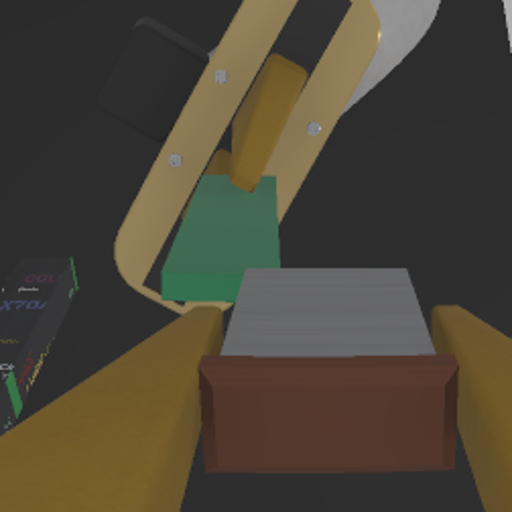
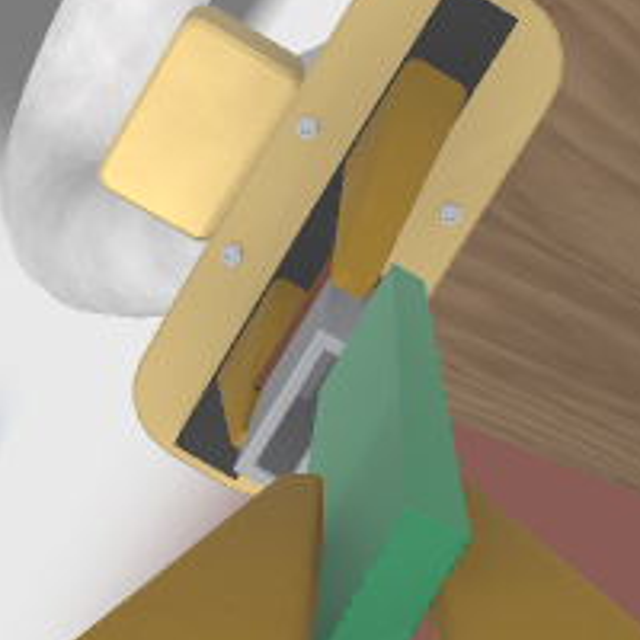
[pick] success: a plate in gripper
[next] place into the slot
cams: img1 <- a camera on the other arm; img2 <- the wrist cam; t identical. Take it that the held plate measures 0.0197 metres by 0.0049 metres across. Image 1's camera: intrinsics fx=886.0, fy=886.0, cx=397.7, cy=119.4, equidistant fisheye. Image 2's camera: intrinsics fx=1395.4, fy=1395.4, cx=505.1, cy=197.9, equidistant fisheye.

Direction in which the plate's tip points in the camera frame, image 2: [-0.09, -0.12, 0.99]
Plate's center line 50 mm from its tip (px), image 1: [232, 221]
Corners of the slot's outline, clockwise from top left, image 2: [325, 350], [357, 369], [287, 483], [255, 465]
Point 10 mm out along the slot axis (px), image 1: [326, 280]
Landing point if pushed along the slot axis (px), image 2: [373, 319]
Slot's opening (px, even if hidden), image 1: [326, 298]
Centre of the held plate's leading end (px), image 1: [220, 288]
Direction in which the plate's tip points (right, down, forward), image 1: [0.14, 0.11, -0.98]
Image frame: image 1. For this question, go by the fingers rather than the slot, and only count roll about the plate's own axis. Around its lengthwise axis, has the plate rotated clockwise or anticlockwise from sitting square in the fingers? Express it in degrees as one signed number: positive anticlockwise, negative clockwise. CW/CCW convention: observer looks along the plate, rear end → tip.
-28
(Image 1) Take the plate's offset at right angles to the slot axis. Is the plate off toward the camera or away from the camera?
away from the camera
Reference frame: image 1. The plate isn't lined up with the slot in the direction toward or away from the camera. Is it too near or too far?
Too far
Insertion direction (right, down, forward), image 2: [-0.06, -0.17, 0.98]
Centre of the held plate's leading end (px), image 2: [371, 335]
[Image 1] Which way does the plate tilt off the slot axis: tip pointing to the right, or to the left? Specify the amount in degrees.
Right, 3°
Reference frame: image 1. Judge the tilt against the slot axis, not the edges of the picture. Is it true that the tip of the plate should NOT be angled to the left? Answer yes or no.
no
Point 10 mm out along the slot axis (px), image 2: [299, 442]
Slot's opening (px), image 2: [305, 418]
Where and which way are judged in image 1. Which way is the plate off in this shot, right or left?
It's off to the left.
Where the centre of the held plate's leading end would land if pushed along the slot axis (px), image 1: [215, 303]
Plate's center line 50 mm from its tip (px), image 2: [369, 447]
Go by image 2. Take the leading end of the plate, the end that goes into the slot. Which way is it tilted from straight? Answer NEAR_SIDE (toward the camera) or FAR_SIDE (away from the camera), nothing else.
FAR_SIDE
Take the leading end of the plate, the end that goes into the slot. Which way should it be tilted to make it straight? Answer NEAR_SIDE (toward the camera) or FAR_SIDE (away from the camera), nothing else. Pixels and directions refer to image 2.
NEAR_SIDE
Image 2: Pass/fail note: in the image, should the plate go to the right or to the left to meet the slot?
To the left
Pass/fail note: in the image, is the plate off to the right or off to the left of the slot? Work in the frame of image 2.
Off to the right
